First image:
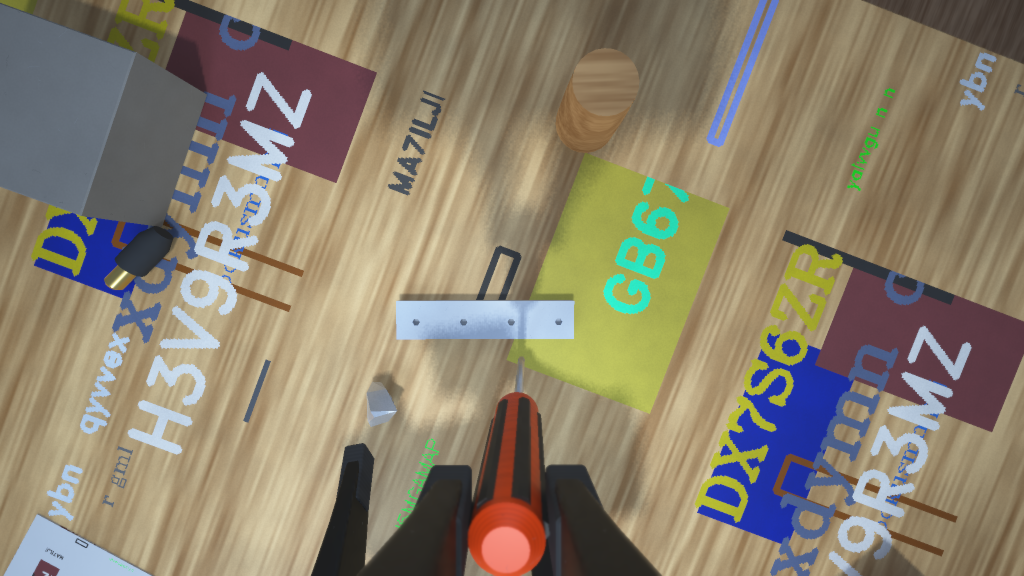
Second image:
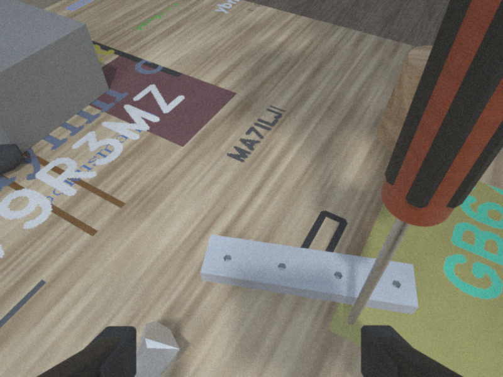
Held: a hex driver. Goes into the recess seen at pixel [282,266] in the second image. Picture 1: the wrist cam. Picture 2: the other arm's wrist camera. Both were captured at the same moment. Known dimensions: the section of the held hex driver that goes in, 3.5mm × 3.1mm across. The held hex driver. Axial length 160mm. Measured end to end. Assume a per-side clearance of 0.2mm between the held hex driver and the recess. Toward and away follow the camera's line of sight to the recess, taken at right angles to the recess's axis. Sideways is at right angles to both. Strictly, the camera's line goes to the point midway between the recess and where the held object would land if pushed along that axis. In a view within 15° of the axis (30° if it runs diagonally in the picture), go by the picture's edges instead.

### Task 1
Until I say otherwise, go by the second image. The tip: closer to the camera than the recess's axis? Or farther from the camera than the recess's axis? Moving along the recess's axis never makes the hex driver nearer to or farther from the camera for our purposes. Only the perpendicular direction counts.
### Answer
closer
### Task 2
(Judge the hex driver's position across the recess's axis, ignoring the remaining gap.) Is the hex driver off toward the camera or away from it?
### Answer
toward
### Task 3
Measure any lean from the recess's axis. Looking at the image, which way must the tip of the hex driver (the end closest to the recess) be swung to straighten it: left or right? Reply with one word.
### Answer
left
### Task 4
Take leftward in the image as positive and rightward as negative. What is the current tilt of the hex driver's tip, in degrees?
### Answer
-2°
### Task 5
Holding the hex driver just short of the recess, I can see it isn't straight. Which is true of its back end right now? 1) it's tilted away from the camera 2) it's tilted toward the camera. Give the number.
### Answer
2
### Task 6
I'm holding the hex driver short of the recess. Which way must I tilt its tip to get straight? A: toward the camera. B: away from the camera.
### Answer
A
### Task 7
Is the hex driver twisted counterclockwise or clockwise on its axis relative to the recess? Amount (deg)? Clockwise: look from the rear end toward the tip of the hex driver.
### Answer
Can't tell exactly from this view: probably between 7 degrees clockwise and 26 degrees counterclockwise. A closer look or another angle would help.
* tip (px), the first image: (521, 359)
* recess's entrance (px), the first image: (463, 322)
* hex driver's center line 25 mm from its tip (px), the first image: (520, 370)
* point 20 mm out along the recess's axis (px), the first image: (459, 326)
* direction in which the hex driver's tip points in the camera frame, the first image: [0.04, -0.07, 1.00]
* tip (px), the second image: (351, 321)
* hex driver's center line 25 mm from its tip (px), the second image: (363, 298)
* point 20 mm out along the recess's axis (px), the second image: (285, 243)
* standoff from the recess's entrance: 0.2 mm
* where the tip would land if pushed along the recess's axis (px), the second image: (350, 321)
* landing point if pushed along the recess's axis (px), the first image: (521, 359)
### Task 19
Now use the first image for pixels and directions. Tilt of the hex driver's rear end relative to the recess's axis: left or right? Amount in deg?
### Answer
3 degrees left
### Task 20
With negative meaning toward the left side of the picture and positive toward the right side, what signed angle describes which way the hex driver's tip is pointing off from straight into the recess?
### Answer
+3°
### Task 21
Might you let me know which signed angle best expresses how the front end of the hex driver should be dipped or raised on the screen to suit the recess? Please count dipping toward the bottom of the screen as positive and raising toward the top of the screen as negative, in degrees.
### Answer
+2°
